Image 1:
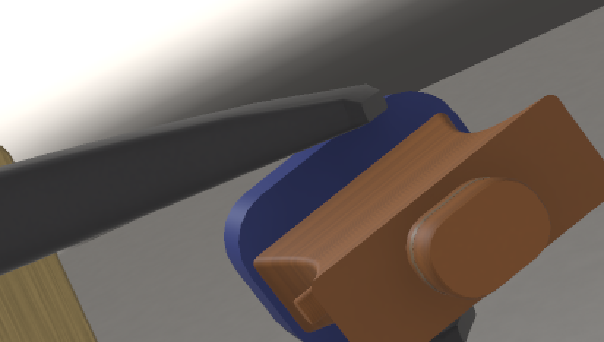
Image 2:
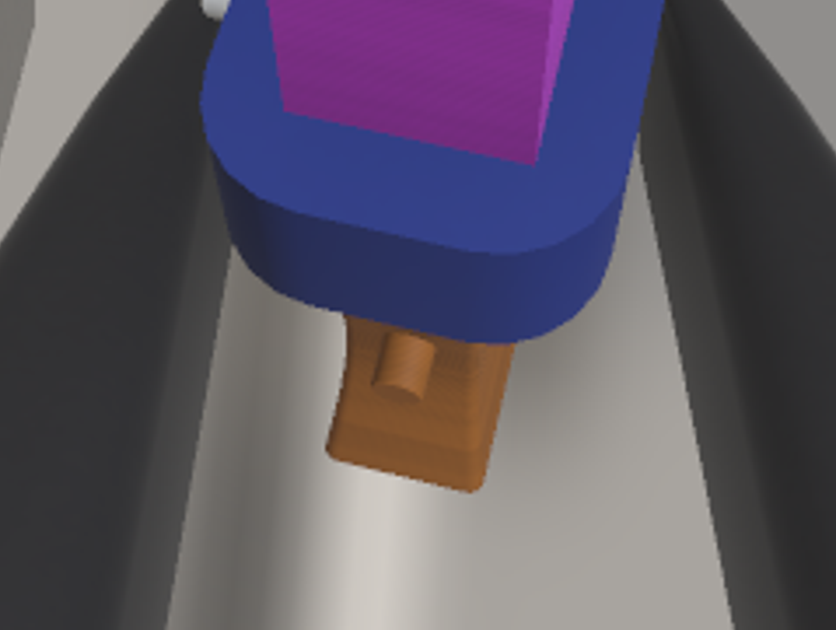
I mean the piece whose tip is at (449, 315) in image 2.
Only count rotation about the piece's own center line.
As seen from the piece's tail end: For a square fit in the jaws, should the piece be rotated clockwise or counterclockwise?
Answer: counterclockwise
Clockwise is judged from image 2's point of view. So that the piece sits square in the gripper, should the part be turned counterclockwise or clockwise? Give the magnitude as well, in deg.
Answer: 14° counterclockwise
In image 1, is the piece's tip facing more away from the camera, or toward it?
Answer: toward
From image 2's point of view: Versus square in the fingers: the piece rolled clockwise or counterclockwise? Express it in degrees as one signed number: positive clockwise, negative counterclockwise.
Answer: +14
